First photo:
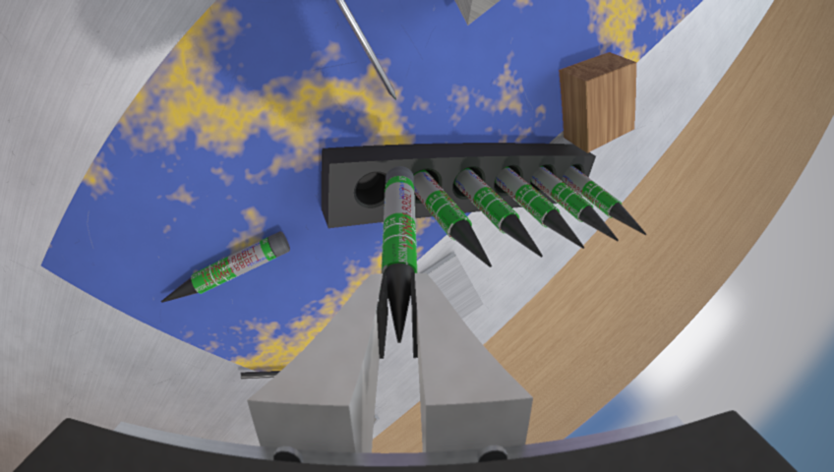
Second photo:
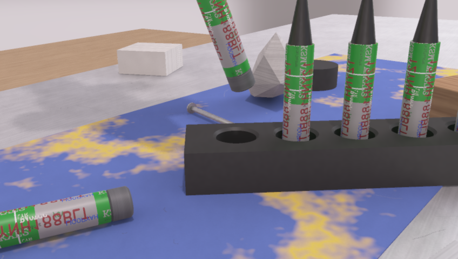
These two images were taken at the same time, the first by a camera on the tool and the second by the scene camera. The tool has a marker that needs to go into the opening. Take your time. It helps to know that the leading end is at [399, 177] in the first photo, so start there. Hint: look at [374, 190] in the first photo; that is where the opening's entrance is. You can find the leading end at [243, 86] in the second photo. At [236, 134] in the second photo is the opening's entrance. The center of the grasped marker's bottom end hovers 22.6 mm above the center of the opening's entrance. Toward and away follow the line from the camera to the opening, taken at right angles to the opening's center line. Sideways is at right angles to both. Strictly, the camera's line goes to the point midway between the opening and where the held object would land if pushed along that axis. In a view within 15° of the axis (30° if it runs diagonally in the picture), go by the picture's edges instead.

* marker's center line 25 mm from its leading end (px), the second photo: [229, 48]
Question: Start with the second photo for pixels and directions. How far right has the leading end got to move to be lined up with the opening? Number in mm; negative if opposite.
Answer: -4.3
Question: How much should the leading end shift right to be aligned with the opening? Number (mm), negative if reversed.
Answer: -4.3
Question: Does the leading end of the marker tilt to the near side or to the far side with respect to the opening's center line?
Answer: far side
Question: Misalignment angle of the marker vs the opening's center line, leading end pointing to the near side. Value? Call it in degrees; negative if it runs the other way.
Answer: -9
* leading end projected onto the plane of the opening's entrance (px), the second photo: [243, 122]
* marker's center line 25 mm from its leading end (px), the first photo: [399, 204]
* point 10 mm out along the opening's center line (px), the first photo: [379, 198]
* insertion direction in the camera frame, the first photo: [-0.38, -0.57, 0.73]
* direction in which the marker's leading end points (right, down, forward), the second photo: [0.34, 0.83, 0.45]
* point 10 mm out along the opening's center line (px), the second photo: [236, 118]
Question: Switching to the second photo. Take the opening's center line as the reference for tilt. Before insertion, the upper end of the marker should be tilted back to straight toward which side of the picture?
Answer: Right
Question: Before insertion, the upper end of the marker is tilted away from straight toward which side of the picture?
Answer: Left
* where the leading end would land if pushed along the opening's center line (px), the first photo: [386, 160]
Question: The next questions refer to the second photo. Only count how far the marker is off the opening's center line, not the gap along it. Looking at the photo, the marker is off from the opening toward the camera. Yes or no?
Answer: No
